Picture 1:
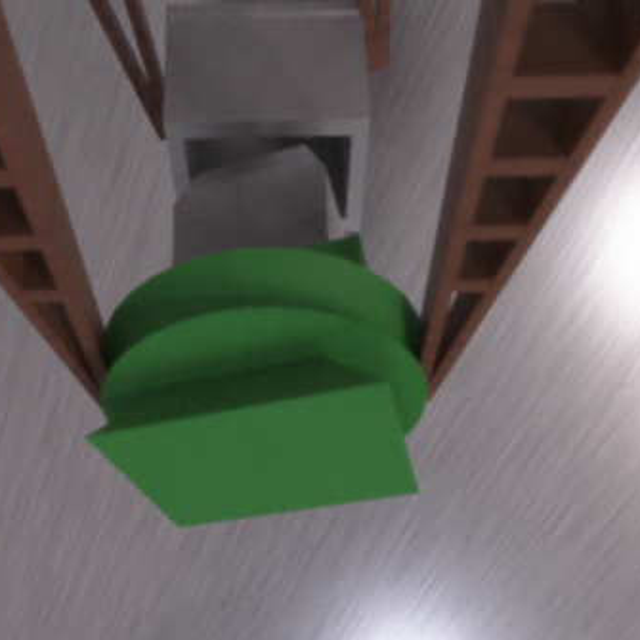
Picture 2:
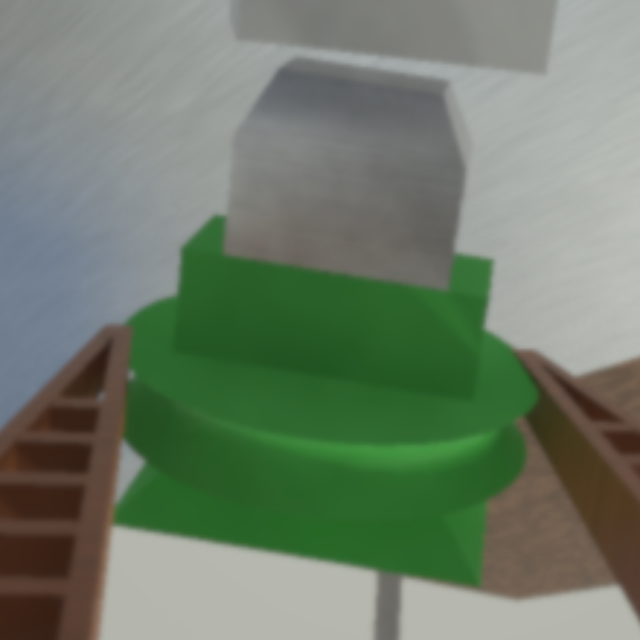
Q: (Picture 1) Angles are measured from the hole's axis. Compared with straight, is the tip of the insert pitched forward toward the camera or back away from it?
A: The tip is pitched forward toward the camera.
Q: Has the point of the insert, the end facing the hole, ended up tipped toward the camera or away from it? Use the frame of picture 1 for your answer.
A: Toward the camera
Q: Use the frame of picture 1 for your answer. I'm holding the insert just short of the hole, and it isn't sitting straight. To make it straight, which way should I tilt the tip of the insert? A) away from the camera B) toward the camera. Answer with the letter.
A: A
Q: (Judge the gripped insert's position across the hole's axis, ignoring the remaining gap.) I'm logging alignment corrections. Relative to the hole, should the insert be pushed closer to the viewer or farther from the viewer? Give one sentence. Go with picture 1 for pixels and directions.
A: It should be pushed farther from the viewer.
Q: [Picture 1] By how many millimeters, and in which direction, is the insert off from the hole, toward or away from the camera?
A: 2.4 mm toward the camera
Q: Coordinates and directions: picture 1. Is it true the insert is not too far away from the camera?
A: Yes
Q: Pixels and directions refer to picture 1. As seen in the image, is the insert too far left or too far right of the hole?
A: Too far left
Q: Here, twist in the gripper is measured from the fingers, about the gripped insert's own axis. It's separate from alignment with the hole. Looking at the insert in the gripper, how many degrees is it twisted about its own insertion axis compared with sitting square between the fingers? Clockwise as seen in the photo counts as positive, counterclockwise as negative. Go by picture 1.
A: -16°
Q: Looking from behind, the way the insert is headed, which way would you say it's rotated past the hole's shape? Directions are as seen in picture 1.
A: Counterclockwise.
